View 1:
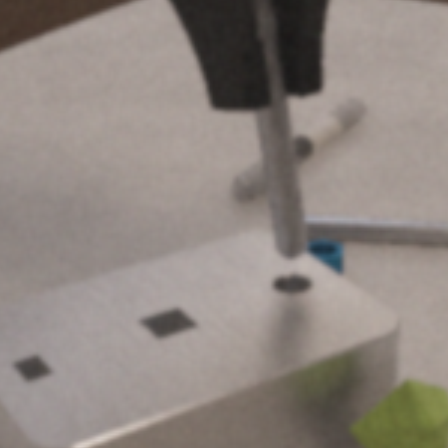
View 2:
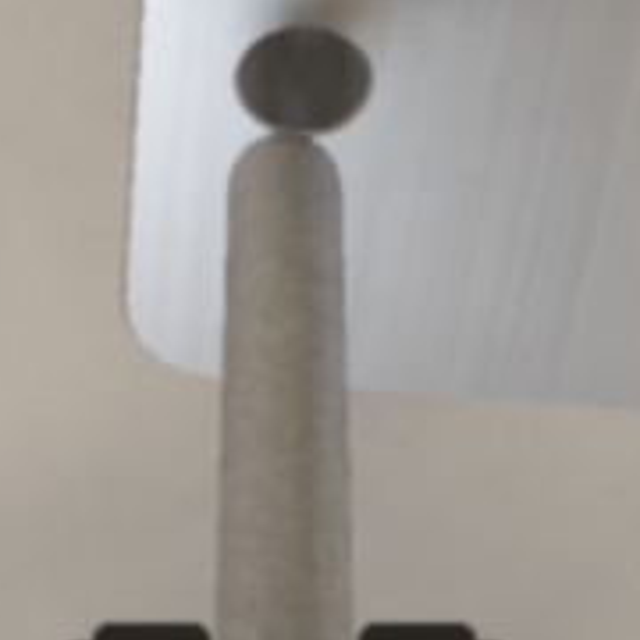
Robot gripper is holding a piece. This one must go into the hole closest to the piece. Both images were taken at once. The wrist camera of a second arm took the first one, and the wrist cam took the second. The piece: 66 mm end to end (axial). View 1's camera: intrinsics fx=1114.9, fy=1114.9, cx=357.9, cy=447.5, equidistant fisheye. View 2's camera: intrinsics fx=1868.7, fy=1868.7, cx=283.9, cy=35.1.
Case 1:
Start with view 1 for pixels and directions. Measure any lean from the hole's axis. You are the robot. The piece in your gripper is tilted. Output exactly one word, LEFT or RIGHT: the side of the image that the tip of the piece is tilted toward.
RIGHT

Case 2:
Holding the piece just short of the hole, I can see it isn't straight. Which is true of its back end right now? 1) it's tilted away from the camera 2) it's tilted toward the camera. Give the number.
1

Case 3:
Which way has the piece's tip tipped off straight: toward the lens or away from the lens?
Toward the lens, by 9°.

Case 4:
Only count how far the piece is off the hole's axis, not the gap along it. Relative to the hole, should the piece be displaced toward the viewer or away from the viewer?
Toward the viewer

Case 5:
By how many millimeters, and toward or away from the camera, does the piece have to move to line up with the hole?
1.7 mm toward the camera.
